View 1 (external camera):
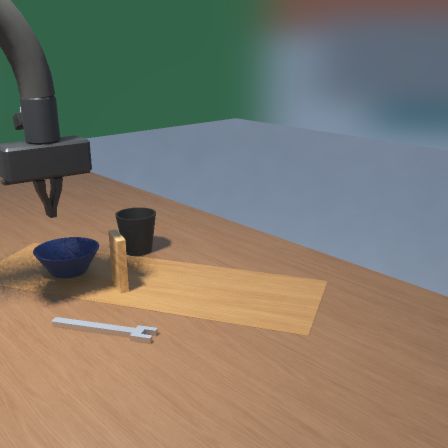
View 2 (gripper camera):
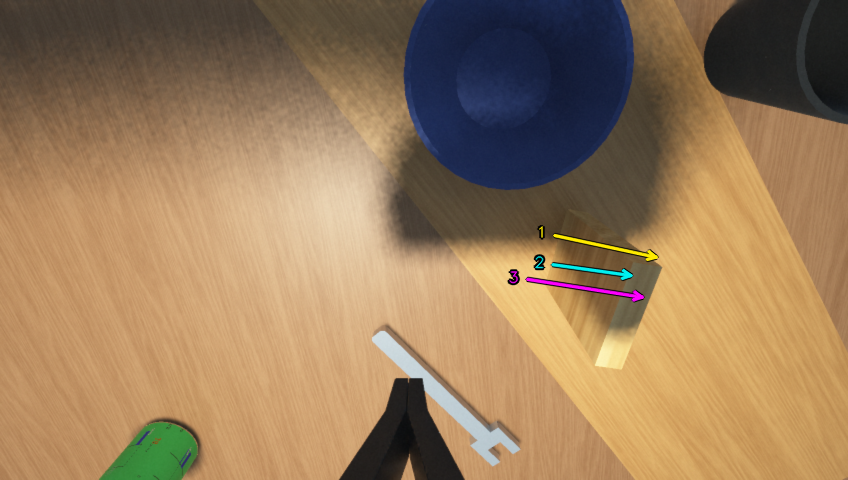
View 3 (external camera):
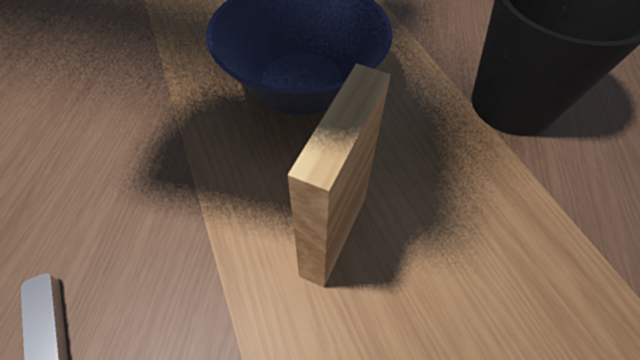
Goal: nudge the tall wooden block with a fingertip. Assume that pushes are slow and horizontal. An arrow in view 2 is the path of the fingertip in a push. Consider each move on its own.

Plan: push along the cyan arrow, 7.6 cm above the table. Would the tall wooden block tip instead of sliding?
Yes.

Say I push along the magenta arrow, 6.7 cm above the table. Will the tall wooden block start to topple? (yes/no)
yes
